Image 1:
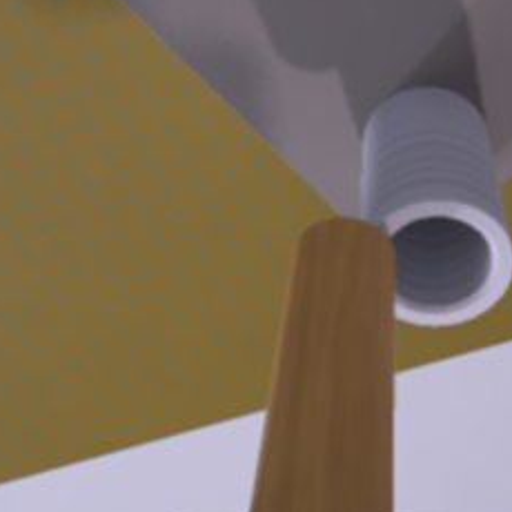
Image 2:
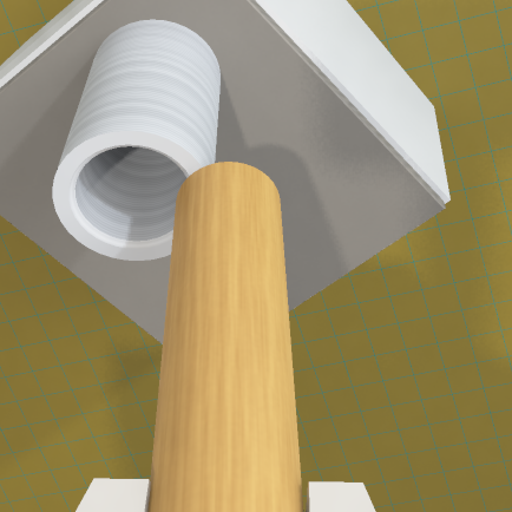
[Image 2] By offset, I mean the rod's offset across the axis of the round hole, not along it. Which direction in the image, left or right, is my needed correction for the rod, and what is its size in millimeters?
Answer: Left, 15 mm
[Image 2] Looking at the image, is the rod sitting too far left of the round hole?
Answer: No
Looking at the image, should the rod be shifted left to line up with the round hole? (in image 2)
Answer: Yes
